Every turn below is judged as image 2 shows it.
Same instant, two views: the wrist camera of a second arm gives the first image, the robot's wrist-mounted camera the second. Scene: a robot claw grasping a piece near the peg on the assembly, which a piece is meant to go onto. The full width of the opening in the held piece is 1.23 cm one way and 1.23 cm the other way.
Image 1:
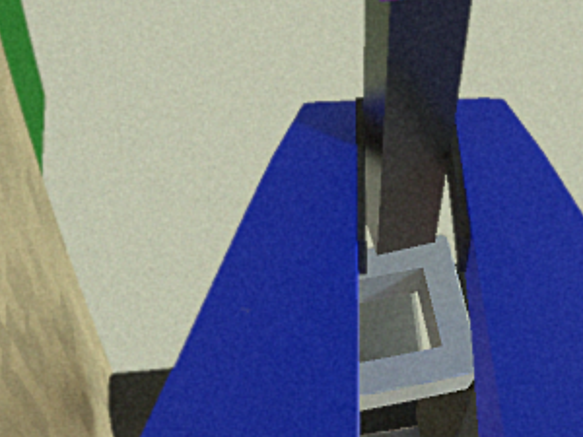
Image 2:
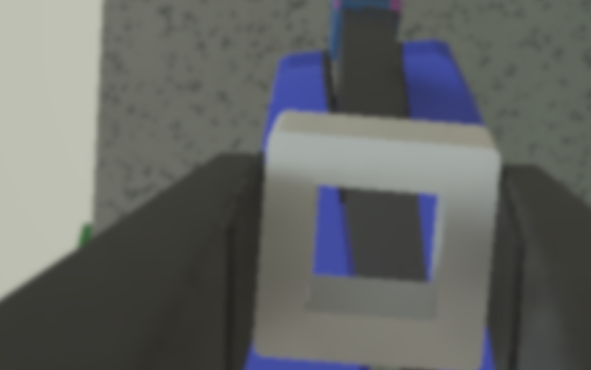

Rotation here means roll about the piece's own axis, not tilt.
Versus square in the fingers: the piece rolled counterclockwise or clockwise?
clockwise
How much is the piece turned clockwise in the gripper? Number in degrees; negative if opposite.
2
